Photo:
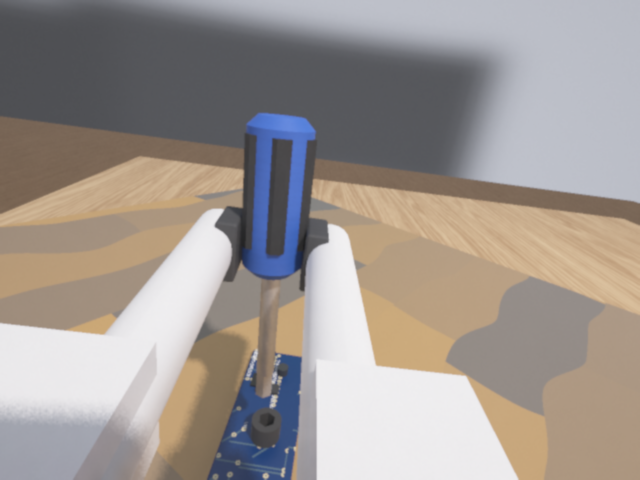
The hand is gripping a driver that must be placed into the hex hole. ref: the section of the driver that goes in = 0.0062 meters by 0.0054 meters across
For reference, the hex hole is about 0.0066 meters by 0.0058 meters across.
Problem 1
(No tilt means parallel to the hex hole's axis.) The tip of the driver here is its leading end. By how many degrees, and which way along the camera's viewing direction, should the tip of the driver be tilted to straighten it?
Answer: 2° away from the camera
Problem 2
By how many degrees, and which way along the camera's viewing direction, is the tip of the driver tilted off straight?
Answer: 2° toward the camera
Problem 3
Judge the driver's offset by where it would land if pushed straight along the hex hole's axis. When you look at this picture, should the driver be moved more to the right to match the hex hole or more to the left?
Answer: right
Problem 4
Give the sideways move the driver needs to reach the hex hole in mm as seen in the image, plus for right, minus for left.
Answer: +2 mm
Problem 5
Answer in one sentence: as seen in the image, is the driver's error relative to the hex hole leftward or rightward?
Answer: Its error is leftward.
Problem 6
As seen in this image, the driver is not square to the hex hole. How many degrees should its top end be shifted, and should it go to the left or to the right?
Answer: 2 degrees, to the right
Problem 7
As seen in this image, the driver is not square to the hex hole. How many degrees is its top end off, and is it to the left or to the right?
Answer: 2 degrees, to the left
